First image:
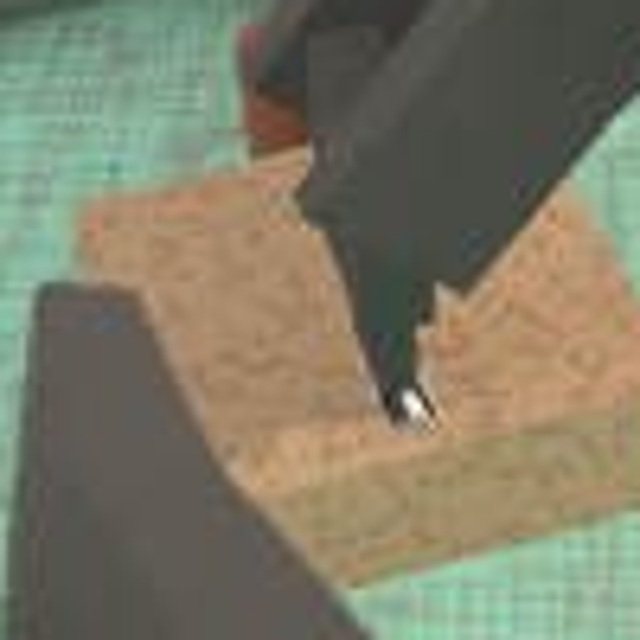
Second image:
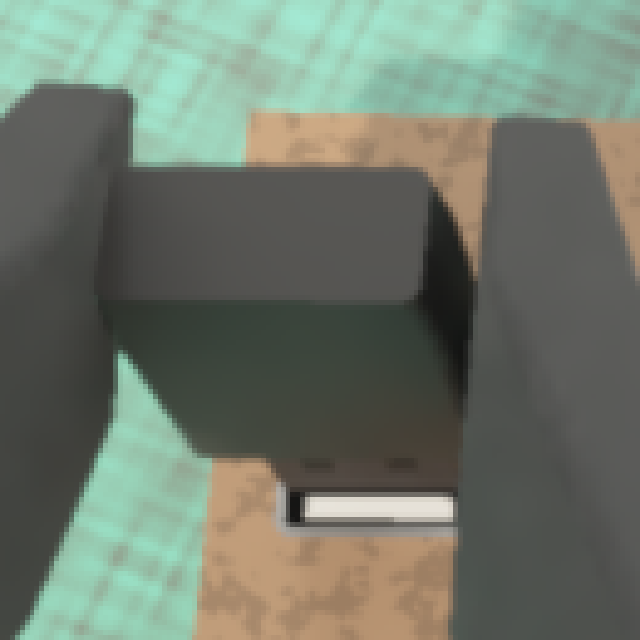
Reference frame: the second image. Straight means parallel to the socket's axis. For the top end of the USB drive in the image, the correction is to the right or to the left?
right
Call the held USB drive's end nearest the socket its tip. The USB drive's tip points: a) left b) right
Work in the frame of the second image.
b
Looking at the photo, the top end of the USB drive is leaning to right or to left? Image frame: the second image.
left
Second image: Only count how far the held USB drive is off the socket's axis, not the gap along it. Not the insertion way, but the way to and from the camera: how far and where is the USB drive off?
1 mm too far from the camera
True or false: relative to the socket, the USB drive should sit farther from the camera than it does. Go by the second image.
False
